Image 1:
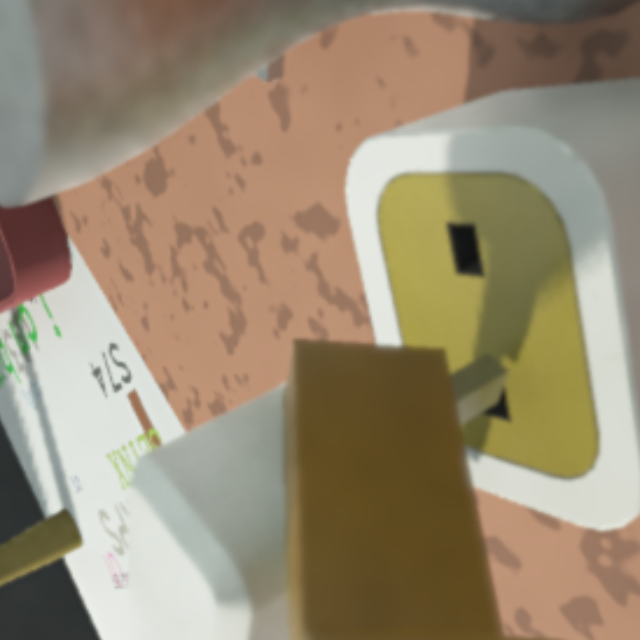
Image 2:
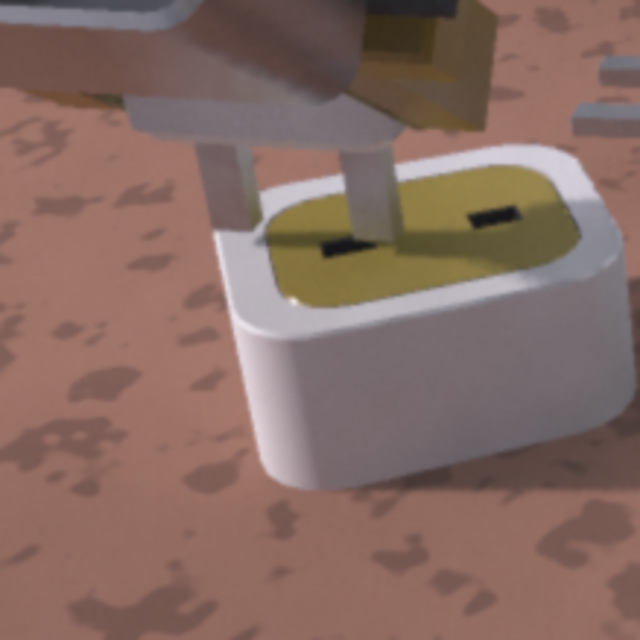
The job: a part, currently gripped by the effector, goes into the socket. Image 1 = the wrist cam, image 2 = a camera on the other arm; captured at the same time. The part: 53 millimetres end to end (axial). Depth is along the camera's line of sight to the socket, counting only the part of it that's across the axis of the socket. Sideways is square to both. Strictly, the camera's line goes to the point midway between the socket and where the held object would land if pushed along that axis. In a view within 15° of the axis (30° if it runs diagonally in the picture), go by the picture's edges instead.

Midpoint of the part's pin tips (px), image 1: [475, 428]
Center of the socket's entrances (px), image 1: [478, 323]
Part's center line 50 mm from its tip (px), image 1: [190, 605]
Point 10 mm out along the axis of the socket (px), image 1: [429, 350]
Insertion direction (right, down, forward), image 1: [0.79, -0.34, 0.51]
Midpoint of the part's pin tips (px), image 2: [309, 232]
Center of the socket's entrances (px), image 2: [422, 231]
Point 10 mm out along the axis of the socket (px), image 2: [413, 172]
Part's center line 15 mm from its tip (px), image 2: [292, 142]
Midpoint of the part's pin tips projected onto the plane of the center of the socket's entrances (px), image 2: [311, 245]
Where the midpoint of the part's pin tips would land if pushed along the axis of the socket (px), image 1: [486, 421]
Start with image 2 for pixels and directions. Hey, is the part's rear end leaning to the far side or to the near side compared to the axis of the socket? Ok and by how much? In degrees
0°
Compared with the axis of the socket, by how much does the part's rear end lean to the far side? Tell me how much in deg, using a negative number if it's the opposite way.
0
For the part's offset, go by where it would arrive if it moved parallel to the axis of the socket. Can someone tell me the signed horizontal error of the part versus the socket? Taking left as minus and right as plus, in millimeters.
-16.1 mm
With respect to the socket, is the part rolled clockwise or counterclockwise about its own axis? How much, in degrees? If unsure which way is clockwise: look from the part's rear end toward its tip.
Clockwise, 31°
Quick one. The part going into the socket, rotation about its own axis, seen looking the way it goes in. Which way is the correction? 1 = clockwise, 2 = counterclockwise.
2
